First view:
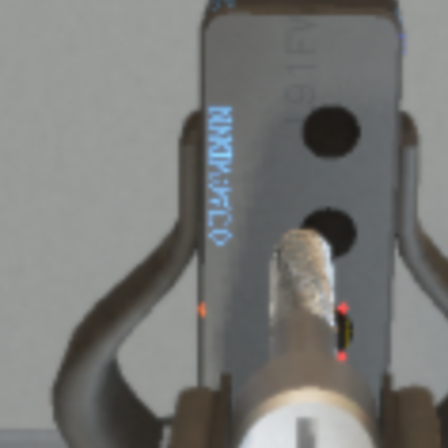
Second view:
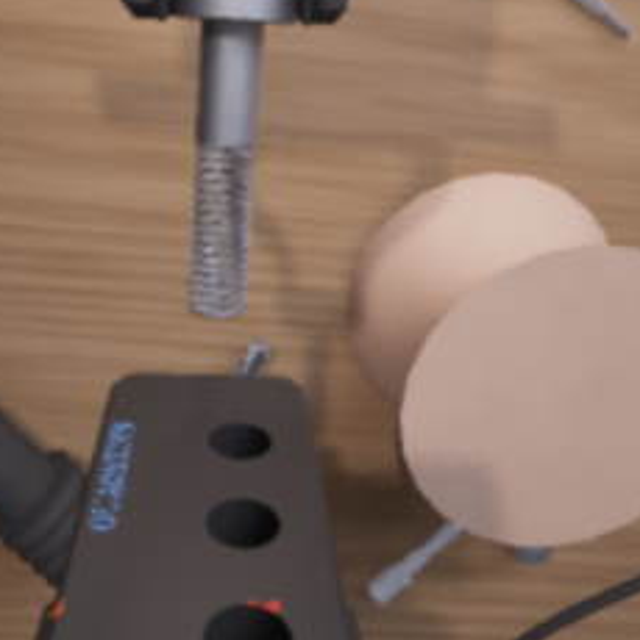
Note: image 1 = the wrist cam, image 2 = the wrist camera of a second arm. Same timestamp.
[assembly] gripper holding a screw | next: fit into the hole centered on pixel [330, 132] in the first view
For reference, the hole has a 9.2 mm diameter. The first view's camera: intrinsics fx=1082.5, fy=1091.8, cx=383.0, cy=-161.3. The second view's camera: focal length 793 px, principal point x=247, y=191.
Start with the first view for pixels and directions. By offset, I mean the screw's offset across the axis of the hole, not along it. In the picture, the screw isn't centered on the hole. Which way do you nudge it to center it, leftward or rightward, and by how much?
Rightward, 4 mm
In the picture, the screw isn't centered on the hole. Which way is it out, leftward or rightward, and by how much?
Leftward, 4 mm
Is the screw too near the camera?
No
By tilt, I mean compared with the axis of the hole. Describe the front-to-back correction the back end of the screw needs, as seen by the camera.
Leaning away from the camera
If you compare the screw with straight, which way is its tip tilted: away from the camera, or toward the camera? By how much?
Away from the camera, 6 degrees
